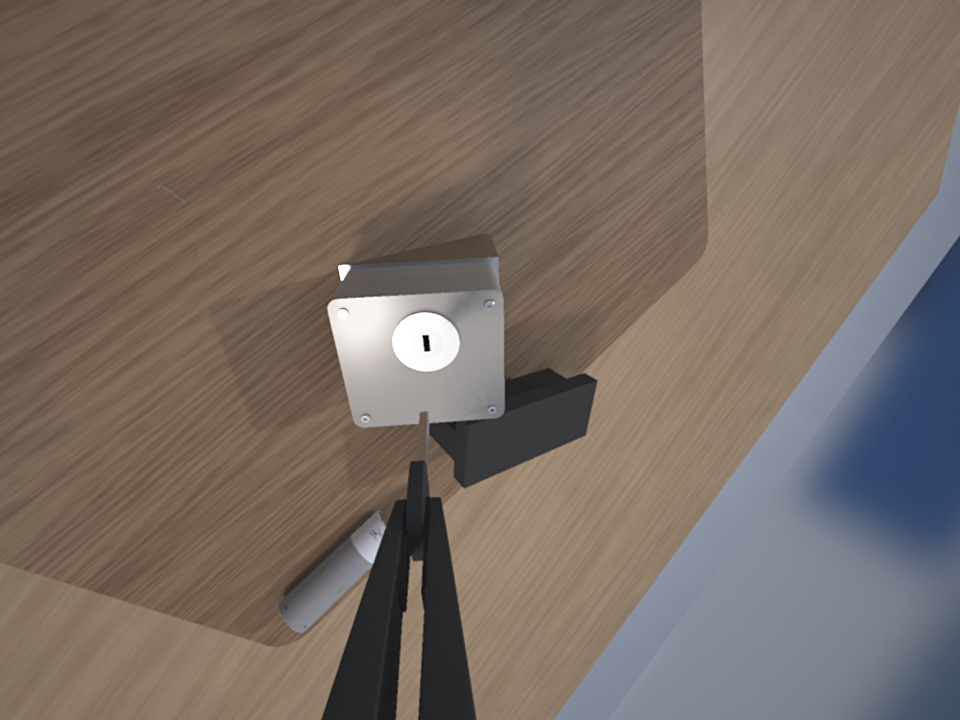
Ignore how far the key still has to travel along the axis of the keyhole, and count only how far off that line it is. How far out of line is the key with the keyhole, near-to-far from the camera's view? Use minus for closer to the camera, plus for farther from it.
+8 mm
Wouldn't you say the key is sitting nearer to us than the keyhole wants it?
No
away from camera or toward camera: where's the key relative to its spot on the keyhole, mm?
away from camera, 8 mm
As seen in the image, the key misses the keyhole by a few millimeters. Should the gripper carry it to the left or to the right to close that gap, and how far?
To the left, 1 mm
